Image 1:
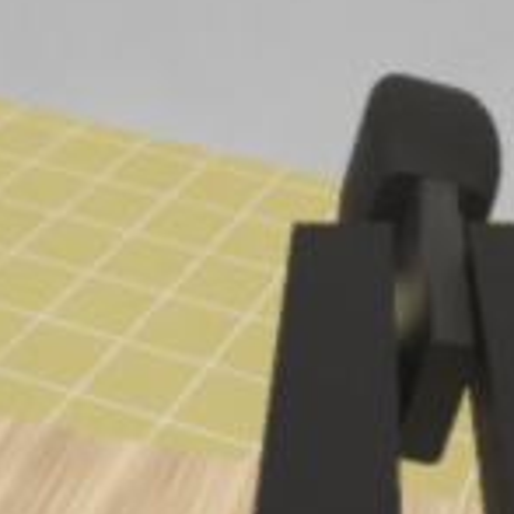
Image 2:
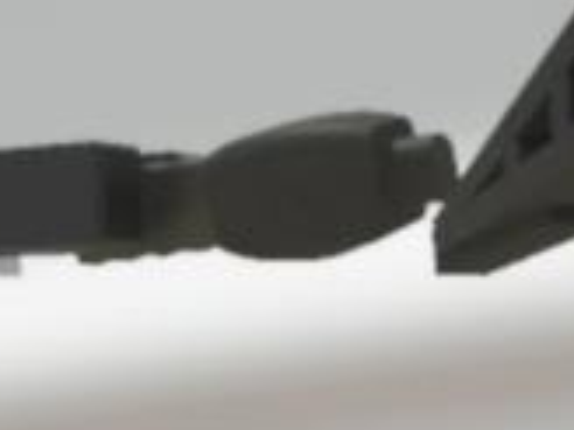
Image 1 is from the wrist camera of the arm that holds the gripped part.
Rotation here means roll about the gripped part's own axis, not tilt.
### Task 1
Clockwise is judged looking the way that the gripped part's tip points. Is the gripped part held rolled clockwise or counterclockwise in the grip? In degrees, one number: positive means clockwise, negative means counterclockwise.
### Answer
16

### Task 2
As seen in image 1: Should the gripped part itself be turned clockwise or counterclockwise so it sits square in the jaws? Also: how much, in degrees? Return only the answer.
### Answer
16 deg counterclockwise

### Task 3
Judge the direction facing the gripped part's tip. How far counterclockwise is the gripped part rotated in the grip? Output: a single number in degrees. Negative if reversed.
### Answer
16

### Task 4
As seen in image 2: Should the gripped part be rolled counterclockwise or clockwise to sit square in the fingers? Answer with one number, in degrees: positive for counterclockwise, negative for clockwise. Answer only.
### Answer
-16

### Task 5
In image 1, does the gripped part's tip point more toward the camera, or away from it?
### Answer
away
